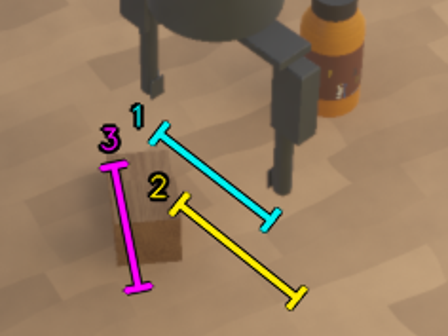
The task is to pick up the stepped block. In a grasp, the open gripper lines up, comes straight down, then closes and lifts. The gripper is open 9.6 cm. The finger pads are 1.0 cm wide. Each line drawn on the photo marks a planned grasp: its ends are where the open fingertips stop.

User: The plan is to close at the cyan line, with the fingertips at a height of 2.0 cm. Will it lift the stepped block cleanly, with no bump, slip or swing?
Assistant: No
